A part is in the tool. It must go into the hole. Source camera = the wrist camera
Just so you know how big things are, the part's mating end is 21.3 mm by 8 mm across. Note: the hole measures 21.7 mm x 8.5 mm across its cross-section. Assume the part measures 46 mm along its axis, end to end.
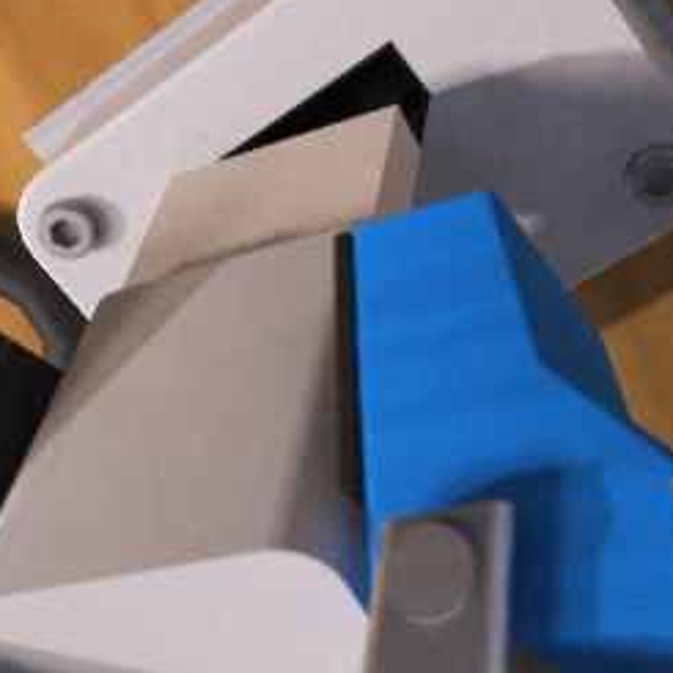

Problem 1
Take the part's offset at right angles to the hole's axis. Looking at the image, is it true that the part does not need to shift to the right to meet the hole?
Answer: No
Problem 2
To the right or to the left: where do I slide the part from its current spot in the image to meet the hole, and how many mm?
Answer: To the right, 0.7 mm
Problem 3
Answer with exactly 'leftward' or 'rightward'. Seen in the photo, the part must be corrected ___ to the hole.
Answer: rightward
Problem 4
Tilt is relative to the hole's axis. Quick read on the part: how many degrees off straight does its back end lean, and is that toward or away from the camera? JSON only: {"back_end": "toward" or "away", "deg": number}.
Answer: {"back_end": "away", "deg": 13}
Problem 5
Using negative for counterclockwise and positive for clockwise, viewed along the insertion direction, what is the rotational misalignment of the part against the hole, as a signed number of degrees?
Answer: +13°
